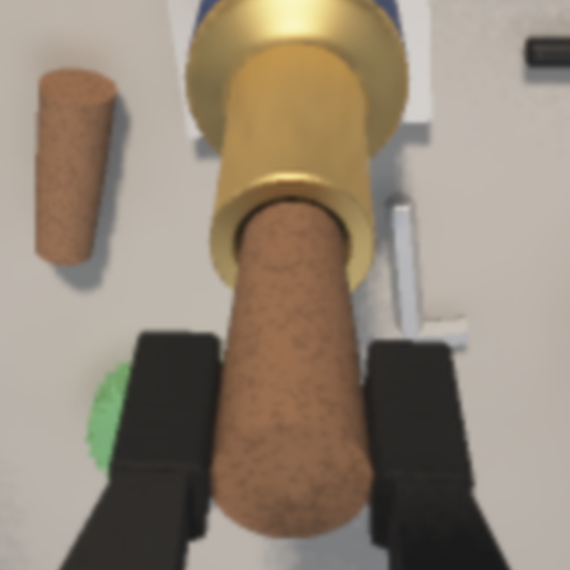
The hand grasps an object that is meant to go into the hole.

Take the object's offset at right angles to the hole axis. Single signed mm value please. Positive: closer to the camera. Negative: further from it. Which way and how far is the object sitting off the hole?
1.6
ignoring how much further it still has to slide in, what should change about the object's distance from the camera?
make it farther
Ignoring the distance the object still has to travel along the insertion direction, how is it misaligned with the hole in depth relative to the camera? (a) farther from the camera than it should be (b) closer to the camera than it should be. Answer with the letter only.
b
